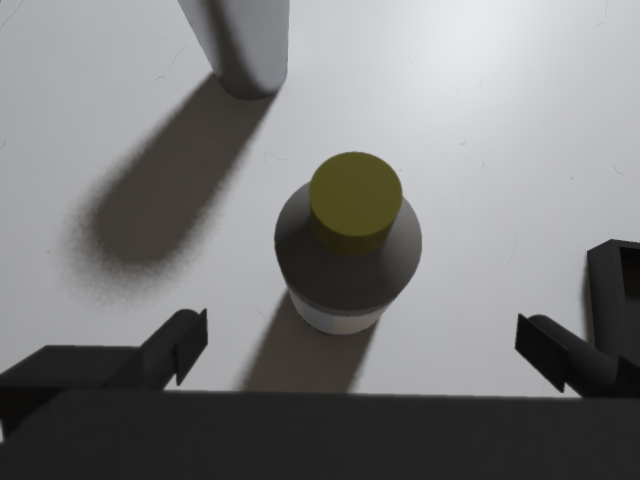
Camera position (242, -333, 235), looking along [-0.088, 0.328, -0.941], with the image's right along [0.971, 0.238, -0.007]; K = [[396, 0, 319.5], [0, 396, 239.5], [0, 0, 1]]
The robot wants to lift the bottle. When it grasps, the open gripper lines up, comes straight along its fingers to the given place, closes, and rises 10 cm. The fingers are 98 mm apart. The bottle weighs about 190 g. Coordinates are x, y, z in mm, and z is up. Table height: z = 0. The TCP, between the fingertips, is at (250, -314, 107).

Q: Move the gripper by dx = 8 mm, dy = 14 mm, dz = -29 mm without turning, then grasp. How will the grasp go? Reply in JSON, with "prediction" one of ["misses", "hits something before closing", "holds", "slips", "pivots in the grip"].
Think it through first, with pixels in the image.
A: Open fingertips: (257, 307) and (505, 311)
Their height above the table: 78 mm
Way in: clear.
The fingers overlap it by 13 mm from their tips.
They meet a corner or a slope.
That's too steep for friction to hold.
Answer: {"prediction": "slips"}

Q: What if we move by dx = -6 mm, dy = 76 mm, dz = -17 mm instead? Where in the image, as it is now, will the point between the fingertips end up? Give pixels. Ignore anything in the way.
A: (380, 153)

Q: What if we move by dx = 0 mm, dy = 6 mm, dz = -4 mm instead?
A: (363, 311)

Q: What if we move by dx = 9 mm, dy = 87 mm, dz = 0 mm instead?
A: (428, 113)

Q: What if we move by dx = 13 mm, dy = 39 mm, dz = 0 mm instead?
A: (419, 225)

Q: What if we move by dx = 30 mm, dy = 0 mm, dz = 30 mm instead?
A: (497, 342)

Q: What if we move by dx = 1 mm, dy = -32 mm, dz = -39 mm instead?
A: (337, 423)

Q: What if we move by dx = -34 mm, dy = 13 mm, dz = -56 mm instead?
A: (285, 300)

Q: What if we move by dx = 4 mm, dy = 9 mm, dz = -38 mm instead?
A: (367, 321)
